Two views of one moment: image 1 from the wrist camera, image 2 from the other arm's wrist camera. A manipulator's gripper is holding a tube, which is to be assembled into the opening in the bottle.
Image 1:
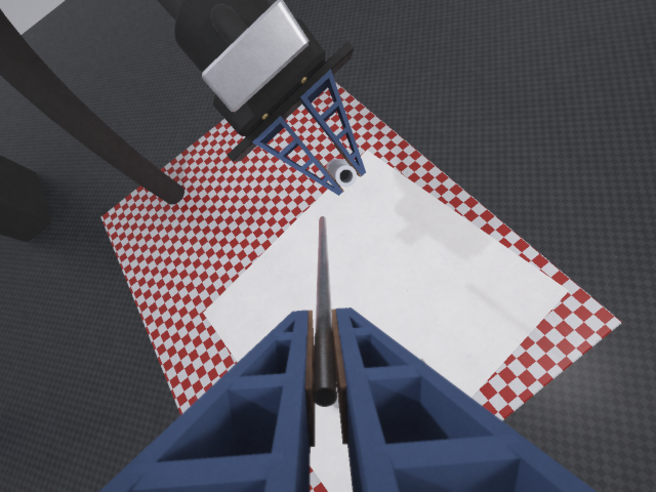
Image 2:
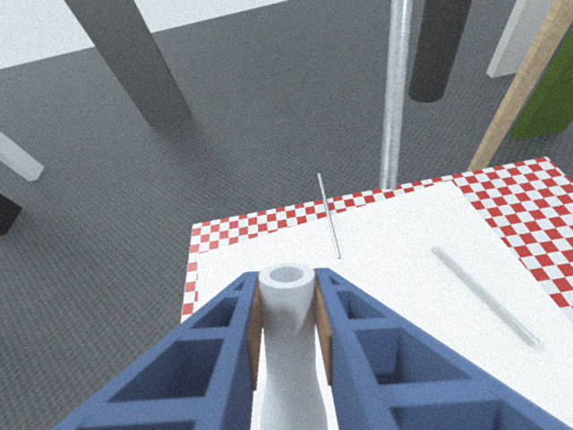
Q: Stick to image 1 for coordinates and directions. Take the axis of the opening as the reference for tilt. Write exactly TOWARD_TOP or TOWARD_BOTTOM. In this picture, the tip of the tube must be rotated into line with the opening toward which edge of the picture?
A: TOWARD_BOTTOM

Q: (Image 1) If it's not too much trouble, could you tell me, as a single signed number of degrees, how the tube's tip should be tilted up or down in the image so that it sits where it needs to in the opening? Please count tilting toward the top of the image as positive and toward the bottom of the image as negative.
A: -2°

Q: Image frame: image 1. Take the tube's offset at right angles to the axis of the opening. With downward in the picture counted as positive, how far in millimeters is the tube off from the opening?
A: +28.0 mm

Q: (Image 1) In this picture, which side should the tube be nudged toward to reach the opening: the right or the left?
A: It should be nudged toward the right.

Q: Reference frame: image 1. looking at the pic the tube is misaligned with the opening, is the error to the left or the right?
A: to the left

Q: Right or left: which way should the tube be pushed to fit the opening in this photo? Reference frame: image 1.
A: It should be pushed to the right.
